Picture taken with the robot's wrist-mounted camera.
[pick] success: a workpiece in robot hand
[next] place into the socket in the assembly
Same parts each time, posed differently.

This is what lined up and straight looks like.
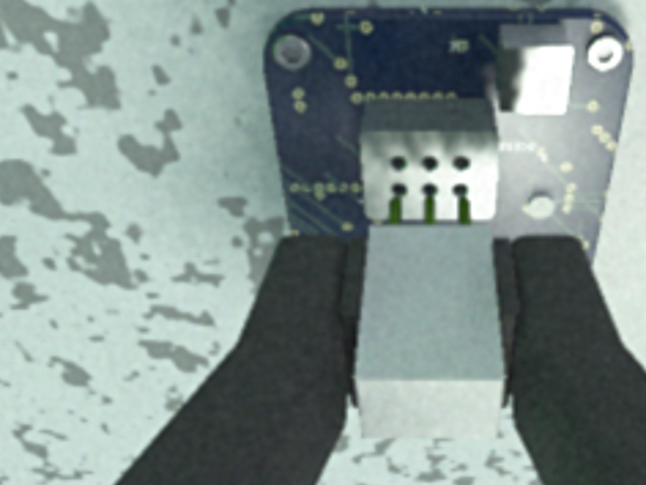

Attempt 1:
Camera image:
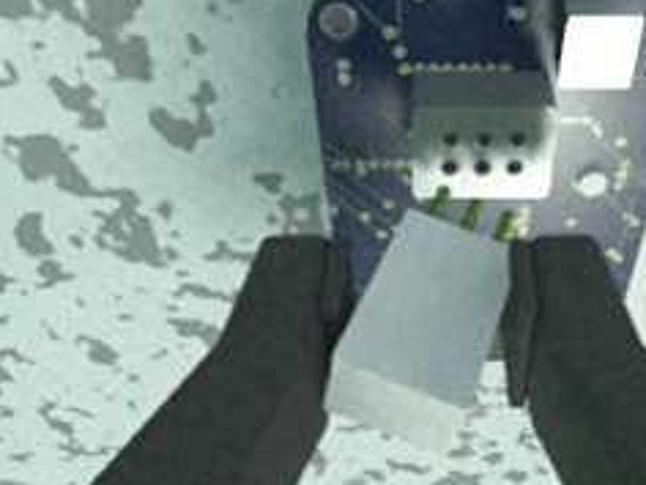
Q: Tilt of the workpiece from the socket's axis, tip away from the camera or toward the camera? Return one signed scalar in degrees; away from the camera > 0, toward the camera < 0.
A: 2
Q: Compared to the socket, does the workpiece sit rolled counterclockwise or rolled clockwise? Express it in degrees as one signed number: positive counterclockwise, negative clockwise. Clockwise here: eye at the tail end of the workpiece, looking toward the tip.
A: -13
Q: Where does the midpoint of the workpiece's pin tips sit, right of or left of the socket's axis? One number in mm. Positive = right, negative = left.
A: -2
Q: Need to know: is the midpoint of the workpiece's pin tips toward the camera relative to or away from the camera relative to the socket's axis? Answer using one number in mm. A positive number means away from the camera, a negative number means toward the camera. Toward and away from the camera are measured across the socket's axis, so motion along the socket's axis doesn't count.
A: 5
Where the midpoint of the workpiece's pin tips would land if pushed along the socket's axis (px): x=469, y=180
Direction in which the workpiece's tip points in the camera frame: [0.29, -0.68, 0.67]

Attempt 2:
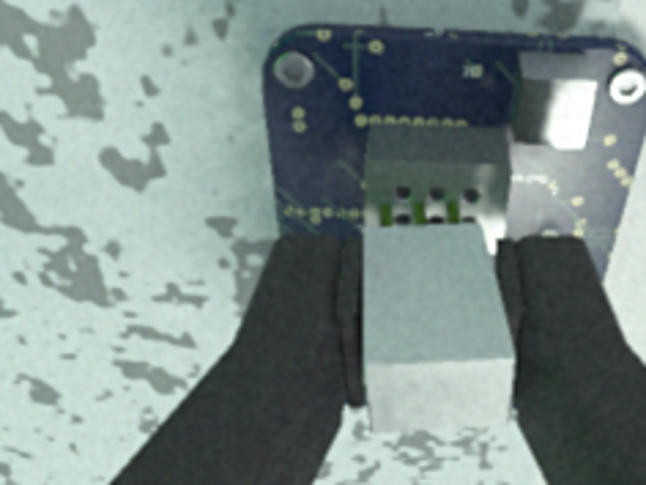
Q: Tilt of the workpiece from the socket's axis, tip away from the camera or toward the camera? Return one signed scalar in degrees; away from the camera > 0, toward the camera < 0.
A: 5
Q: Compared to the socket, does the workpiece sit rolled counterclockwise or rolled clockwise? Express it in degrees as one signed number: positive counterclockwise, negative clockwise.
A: 3
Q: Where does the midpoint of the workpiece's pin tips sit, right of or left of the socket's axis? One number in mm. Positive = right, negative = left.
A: -3
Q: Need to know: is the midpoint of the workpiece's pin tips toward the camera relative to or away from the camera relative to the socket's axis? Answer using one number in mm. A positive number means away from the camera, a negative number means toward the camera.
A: 2
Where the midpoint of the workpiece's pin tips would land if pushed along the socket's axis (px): x=419, y=218
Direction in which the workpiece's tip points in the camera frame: [-0.07, -0.61, 0.79]

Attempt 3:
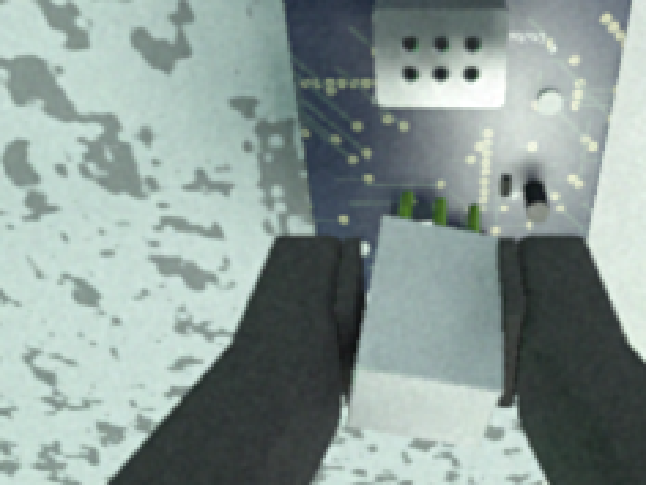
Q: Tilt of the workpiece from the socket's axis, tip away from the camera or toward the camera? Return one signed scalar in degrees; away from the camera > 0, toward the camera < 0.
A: 0
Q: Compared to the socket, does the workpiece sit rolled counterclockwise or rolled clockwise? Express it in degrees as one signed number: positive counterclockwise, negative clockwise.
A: -11
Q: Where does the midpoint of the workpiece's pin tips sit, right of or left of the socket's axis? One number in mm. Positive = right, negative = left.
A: -1
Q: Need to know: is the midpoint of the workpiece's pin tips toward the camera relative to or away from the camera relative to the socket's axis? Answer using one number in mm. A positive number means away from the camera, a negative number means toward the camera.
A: 13
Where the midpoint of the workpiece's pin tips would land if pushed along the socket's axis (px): x=436, y=133
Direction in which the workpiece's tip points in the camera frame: [0.06, -0.68, 0.73]
